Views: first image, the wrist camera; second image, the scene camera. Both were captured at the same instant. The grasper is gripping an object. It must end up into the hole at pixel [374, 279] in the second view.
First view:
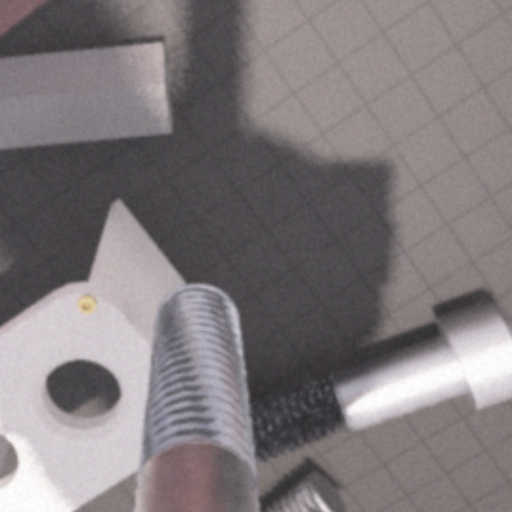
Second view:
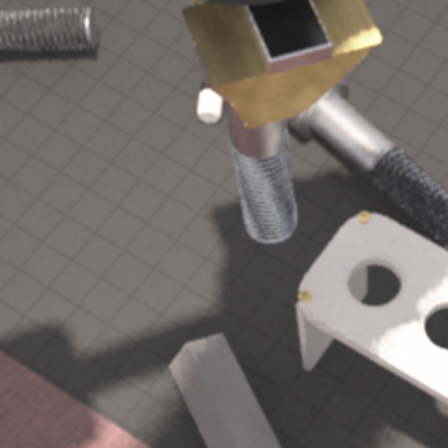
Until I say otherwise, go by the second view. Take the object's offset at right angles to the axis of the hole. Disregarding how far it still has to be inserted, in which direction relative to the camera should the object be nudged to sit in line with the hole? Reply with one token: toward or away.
toward
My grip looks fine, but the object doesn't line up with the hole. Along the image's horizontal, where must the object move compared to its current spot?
To the right of it.
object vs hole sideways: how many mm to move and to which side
37.8 mm, right
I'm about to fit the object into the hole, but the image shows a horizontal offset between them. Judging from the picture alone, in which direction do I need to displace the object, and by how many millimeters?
Right, 37.8 mm.
